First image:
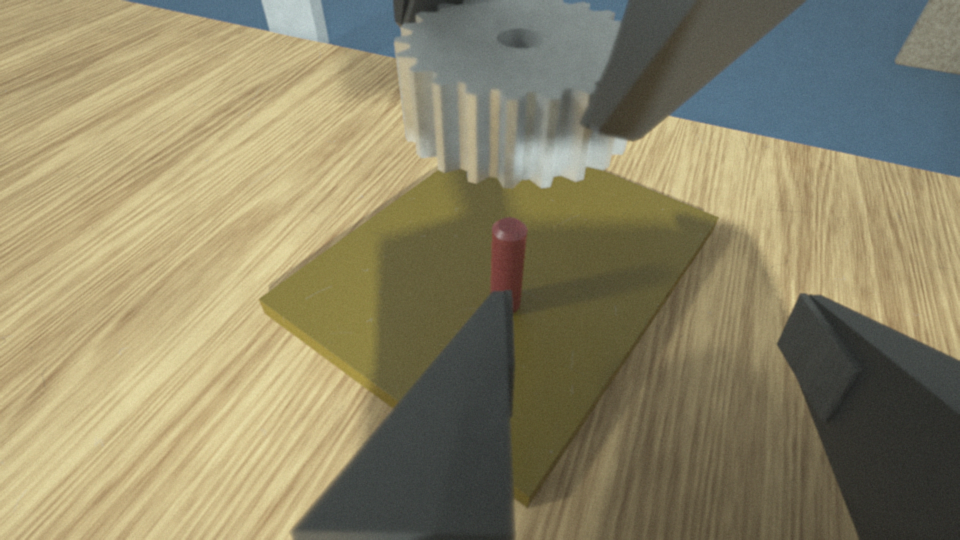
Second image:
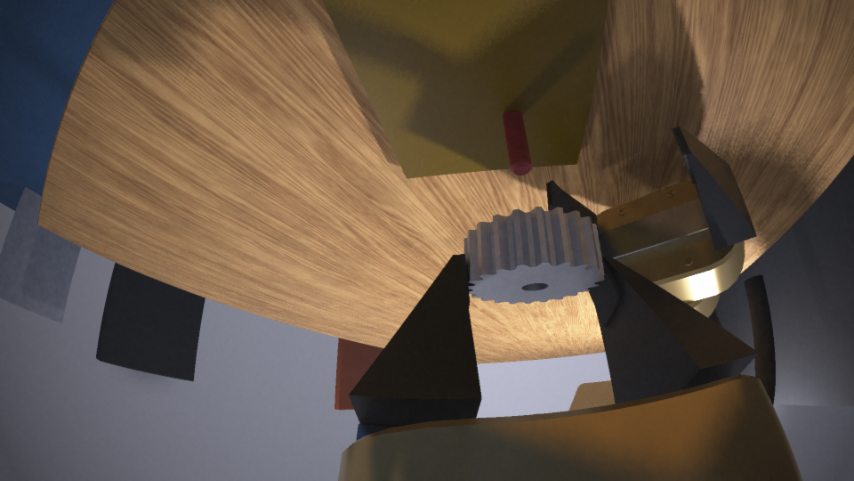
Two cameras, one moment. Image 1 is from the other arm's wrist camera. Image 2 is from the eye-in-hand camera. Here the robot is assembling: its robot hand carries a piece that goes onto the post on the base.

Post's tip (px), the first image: (509, 225)
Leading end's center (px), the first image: (516, 120)
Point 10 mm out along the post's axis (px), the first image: (511, 194)
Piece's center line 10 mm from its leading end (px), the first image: (518, 77)
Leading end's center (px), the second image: (530, 239)
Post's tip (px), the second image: (521, 171)
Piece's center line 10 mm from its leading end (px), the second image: (533, 265)
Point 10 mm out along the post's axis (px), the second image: (524, 191)
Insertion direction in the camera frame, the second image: [0.02, -0.91, 0.41]
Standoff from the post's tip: 30.7 mm
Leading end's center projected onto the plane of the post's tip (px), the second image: (521, 171)
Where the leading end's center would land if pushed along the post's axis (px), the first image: (510, 225)
